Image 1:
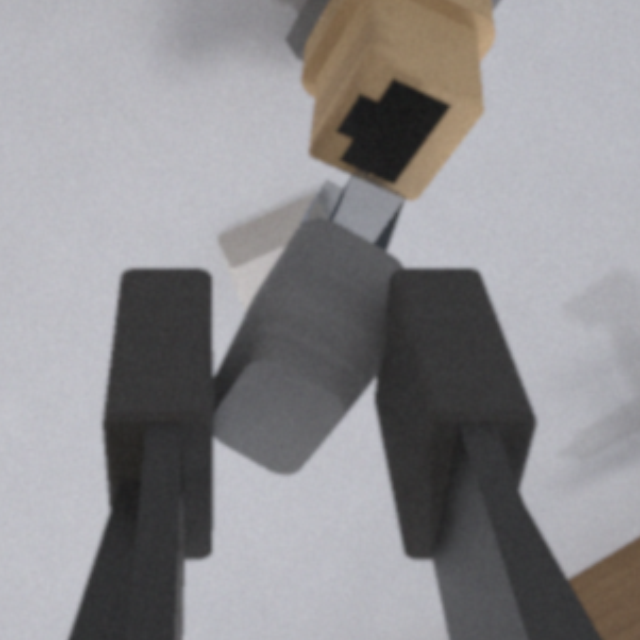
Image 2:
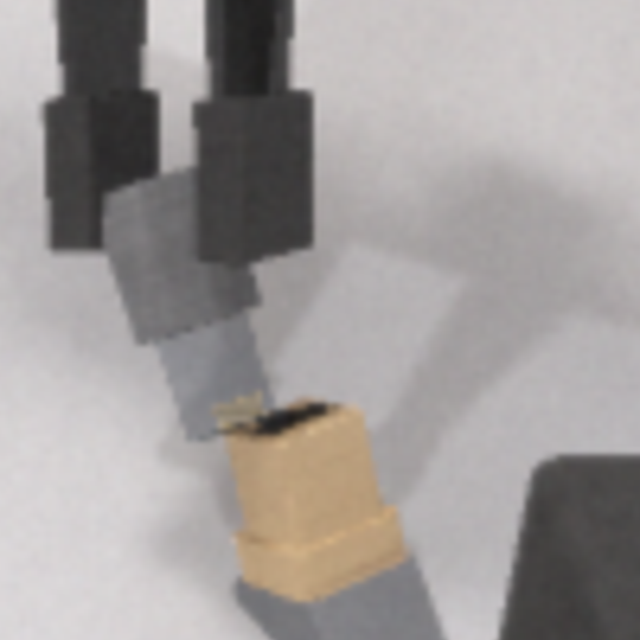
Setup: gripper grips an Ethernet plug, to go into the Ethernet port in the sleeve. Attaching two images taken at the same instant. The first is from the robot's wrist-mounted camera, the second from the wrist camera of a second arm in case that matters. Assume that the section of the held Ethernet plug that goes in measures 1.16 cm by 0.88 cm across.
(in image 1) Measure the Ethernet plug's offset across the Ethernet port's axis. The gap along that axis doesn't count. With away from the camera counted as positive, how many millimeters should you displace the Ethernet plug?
-10.0 mm
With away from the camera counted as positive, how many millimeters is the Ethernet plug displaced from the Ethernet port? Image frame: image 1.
10.0 mm
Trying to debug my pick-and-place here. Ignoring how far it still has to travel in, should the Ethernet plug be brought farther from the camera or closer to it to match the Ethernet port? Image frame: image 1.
Closer
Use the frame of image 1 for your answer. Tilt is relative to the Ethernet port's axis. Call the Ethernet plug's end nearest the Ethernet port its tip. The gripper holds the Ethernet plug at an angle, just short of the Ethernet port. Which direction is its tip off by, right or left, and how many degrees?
Right, 10.2 degrees
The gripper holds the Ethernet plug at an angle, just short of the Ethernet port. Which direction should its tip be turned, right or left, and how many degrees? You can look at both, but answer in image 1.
Left, 10.2 degrees
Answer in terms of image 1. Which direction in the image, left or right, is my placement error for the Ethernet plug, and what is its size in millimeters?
Left, 3.7 mm
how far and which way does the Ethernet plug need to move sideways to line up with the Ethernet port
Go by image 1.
3.7 mm right
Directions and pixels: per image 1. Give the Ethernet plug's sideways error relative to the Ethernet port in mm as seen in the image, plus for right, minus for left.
-3.7 mm
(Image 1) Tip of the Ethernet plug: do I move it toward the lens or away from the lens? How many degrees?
Toward the lens, 7.1°
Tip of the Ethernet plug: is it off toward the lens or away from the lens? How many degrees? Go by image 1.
Away from the lens, 7.1°
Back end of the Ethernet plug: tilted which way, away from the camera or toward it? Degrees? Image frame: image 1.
Toward the camera, 7.1°
